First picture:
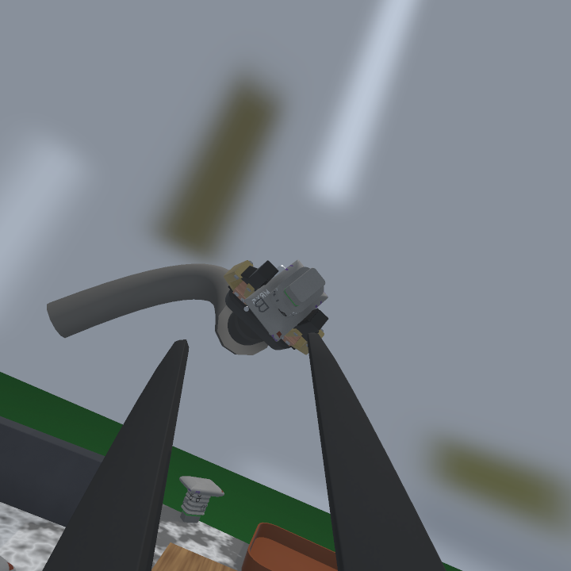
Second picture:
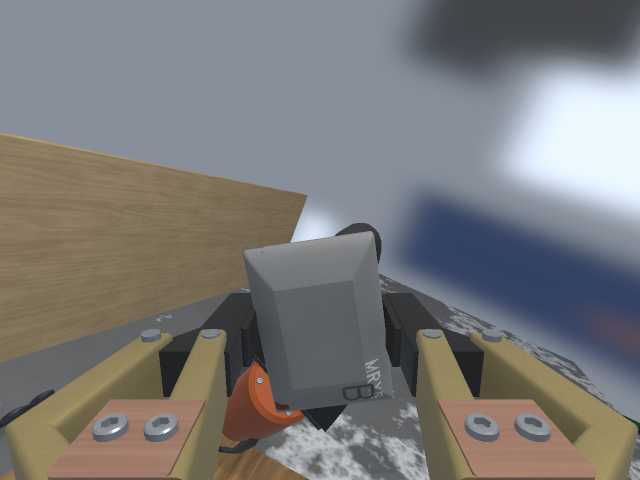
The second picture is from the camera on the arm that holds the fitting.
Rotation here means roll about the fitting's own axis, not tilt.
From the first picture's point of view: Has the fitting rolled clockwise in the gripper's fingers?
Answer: Yes
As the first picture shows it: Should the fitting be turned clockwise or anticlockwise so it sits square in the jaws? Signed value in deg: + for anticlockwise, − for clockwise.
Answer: 9
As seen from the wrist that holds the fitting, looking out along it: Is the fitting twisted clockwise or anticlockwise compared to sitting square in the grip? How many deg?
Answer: Anticlockwise, 9°
